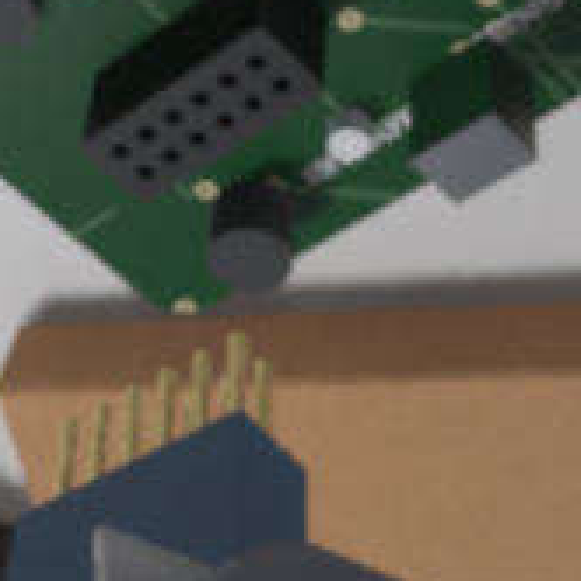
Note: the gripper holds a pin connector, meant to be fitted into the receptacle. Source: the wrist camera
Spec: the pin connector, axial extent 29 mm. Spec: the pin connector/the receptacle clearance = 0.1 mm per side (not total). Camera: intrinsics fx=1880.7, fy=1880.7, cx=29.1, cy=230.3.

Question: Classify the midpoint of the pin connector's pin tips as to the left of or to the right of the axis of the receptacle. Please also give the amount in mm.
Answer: 0 mm
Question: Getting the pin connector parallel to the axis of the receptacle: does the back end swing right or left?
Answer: left
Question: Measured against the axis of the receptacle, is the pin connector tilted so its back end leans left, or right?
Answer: right
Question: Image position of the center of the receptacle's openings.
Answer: (199, 119)
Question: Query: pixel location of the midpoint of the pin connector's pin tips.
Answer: (165, 393)
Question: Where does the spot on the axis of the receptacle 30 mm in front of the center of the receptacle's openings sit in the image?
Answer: (156, 452)
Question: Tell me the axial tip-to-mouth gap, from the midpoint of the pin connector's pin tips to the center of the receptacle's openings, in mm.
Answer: 25 mm
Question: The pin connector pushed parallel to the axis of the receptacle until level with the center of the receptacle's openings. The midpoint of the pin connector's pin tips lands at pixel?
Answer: (200, 120)
